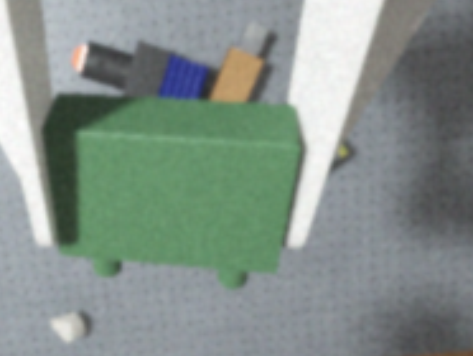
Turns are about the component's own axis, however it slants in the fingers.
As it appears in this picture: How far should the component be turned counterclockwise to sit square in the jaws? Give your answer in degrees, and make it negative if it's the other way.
7
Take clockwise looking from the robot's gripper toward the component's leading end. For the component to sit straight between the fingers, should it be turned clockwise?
No
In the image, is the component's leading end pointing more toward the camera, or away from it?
Away
